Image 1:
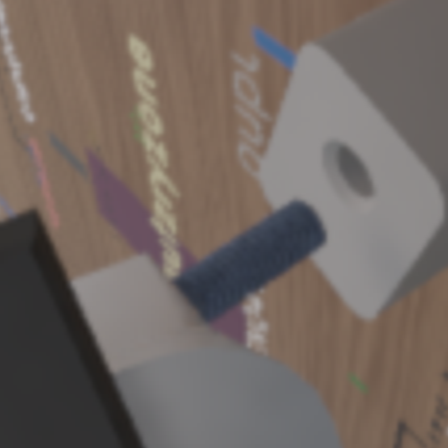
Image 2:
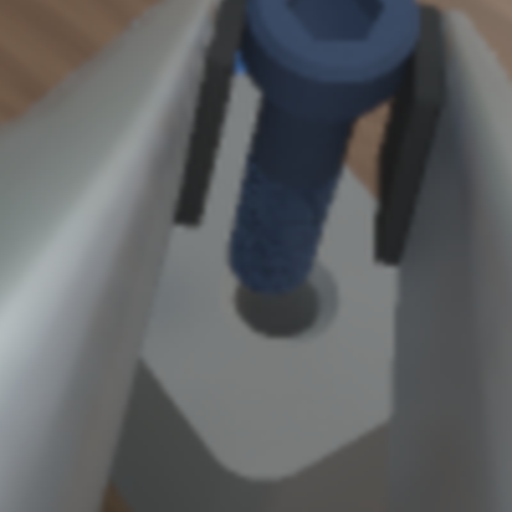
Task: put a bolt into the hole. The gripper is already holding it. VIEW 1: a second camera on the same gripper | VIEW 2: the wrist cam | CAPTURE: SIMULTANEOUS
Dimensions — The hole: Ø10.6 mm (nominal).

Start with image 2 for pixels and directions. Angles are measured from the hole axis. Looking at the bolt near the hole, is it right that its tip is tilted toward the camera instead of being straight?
No

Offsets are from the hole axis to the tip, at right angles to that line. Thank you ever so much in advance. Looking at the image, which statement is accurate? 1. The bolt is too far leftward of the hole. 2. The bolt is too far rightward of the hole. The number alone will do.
1

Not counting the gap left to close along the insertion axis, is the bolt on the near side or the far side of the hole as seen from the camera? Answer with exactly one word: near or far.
near

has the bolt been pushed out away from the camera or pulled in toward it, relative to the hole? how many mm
pulled in toward the camera, 3 mm

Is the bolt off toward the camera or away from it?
toward
